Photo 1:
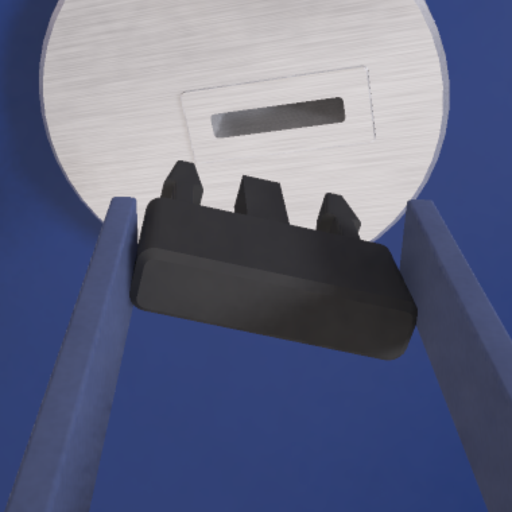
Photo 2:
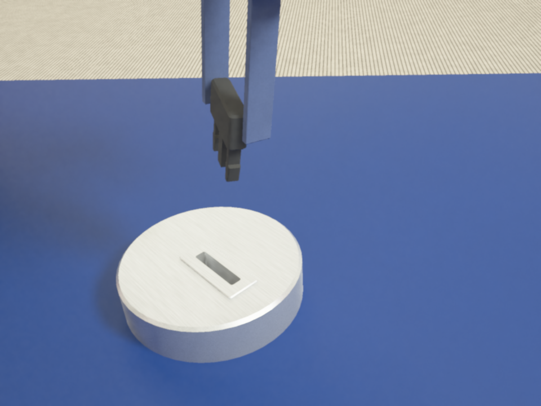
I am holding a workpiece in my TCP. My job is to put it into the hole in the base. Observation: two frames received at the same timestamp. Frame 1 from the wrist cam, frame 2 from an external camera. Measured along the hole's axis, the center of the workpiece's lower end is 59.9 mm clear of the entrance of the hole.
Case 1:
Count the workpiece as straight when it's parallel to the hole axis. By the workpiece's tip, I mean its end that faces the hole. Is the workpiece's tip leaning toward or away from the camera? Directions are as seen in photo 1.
It's leaning away from the camera.
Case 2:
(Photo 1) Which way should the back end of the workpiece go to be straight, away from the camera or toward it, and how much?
Away from the camera, 6 degrees.
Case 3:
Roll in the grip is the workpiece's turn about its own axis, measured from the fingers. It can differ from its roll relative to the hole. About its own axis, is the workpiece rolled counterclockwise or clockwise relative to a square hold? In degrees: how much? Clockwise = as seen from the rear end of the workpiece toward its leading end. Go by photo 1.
13° clockwise
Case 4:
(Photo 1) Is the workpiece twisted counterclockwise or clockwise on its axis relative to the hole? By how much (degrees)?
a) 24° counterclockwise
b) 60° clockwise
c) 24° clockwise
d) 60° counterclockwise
c
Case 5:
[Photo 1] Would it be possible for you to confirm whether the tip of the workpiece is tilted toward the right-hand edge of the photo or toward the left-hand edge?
It is tilted toward the left-hand edge.
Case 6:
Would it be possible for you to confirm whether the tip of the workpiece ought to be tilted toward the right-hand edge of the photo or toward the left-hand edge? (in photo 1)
It ought to be tilted toward the right-hand edge.
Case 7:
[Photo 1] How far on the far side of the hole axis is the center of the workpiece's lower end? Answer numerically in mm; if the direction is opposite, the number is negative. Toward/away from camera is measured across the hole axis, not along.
-11.4
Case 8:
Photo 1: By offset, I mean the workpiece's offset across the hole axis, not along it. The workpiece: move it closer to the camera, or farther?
Farther
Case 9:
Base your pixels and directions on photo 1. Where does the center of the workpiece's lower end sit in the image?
(256, 193)
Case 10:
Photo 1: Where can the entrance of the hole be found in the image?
(277, 118)
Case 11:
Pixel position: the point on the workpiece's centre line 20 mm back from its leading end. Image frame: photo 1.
(265, 248)
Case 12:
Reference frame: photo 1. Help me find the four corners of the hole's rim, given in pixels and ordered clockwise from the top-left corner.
(209, 114), (342, 96), (346, 121), (214, 139)
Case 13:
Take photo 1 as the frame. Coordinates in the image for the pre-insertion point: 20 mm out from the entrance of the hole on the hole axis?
(271, 153)
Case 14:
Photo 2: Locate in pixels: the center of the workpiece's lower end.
(225, 163)
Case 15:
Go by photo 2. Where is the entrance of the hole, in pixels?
(217, 267)
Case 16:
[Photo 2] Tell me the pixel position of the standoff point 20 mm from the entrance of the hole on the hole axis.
(213, 238)
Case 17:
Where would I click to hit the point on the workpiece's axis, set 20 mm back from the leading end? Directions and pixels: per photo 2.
(227, 127)
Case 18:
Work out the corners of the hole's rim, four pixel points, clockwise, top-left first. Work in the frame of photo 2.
(194, 256), (204, 251), (241, 279), (231, 285)
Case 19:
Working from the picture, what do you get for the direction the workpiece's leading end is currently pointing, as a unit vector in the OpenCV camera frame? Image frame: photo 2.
[-0.10, 0.78, 0.62]
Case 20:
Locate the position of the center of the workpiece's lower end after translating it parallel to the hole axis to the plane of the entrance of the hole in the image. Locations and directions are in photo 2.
(236, 259)
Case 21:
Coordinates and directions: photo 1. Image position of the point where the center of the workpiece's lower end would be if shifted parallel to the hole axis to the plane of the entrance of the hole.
(277, 73)
